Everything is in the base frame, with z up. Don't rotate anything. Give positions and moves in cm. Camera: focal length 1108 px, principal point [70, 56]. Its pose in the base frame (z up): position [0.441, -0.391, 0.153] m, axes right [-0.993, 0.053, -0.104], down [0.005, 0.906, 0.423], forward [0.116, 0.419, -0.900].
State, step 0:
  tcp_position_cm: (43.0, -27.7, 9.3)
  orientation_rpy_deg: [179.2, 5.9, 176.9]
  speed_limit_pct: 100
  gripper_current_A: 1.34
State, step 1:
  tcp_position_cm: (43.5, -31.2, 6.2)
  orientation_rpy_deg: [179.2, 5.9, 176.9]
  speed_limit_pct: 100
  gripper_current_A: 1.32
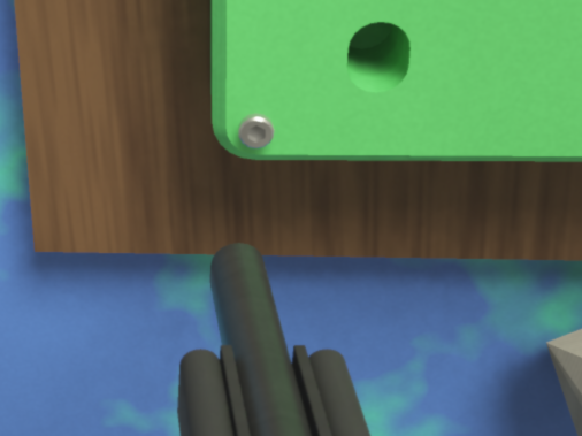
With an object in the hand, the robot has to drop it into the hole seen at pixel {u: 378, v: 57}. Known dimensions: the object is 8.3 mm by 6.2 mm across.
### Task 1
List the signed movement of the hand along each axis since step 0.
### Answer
(0.5, -3.5, -3.1)
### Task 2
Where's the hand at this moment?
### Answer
(43.5, -31.2, 6.2)
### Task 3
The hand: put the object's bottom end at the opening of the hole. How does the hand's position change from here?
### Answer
(-1.7, -2.0, -1.6)
